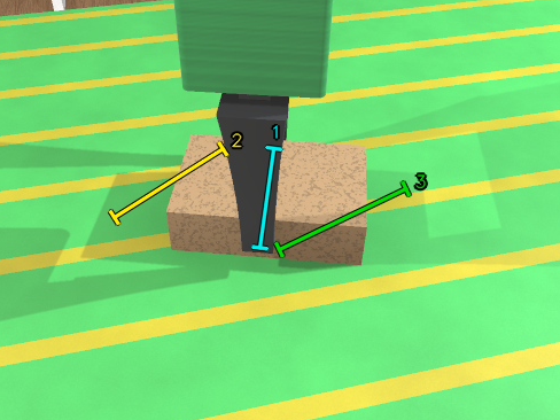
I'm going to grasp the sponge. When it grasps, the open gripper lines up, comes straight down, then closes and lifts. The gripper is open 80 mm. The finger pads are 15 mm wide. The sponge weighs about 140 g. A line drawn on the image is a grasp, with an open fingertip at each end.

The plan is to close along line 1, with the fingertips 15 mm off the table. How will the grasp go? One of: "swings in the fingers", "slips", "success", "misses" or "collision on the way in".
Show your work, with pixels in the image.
Open fingertips: [260, 247] and [273, 148]
Way in: clear.
The fingers overlap it by 13 mm from their tips.
Width at the pads: 64 mm
Once gripped, the pads press on it head-on.
Weight: about 140 g
Center of mass: [271, 196], 2 mm horizontally from the middle of where it's gripped
The pads can hold that.
Answer: success
